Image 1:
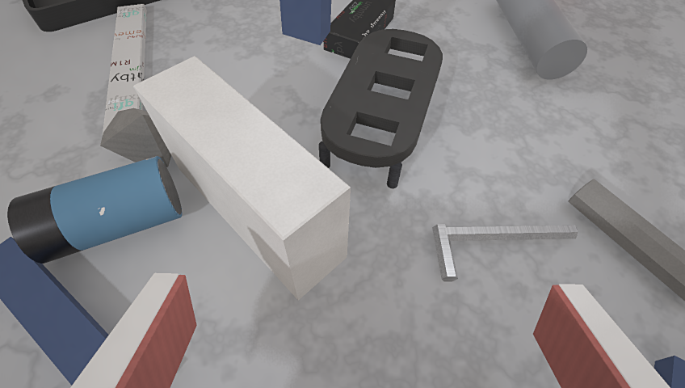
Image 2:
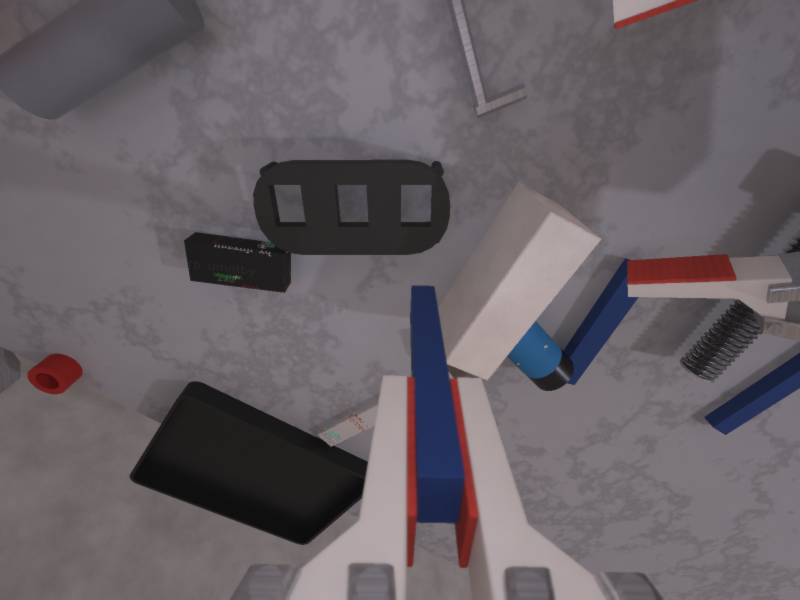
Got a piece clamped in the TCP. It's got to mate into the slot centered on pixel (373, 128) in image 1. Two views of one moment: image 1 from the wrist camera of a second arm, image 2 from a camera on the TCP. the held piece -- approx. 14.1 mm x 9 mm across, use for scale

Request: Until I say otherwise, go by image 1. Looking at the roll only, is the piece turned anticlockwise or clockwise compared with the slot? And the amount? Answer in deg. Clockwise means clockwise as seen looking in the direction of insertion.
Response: Clockwise, 2°
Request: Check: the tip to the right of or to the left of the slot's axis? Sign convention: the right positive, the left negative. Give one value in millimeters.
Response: -26
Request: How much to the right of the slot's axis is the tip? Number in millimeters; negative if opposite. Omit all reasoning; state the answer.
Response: -26
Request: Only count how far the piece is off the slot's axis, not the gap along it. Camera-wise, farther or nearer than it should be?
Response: Farther
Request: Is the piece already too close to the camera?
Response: No
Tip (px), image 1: (306, 32)
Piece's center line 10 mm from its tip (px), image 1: (306, 5)
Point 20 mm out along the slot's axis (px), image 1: (377, 90)
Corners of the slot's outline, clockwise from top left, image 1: (356, 111), (399, 122), (391, 145), (346, 134)
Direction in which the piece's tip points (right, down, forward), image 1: [-0.06, 0.54, 0.84]
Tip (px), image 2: (421, 301)
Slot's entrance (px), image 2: (416, 206)
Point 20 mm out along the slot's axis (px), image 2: (417, 220)
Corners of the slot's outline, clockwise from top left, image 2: (400, 184), (432, 184), (431, 226), (400, 226)
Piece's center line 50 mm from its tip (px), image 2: (429, 384)
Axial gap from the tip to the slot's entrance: 39 mm
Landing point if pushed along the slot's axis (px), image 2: (419, 260)
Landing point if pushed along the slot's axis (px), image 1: (312, 115)
